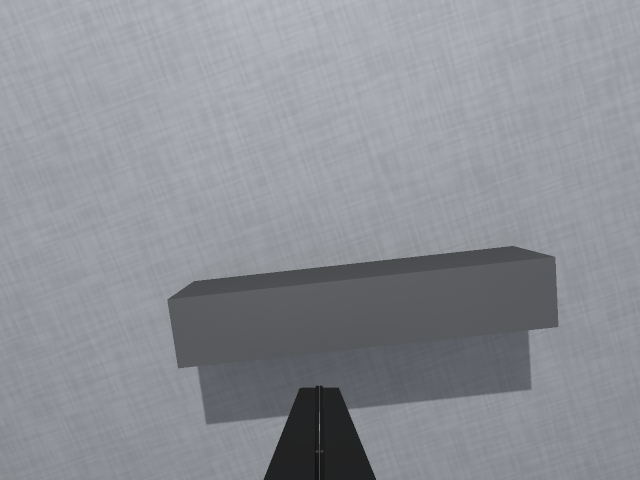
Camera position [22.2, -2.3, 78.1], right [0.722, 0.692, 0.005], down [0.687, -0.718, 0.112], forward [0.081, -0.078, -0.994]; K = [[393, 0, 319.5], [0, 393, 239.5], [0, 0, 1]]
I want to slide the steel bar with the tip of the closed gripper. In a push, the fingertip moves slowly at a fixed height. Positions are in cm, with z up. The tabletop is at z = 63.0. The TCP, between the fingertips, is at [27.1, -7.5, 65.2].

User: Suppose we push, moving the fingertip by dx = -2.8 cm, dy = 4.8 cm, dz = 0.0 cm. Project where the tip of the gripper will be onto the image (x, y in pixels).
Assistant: [357, 246]

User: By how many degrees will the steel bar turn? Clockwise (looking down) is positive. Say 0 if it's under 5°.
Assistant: 26

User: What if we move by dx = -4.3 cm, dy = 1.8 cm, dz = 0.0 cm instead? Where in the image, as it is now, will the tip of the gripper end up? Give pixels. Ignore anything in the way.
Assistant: [262, 280]

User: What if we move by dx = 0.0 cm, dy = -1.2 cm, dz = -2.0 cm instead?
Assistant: [299, 396]

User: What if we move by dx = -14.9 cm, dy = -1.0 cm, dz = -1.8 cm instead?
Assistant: [4, 127]

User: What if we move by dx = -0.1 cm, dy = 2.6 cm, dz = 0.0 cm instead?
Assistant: [370, 349]

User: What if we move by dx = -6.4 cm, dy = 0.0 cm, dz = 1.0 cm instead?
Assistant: [168, 283]

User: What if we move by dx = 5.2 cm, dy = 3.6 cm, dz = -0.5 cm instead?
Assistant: [492, 421]
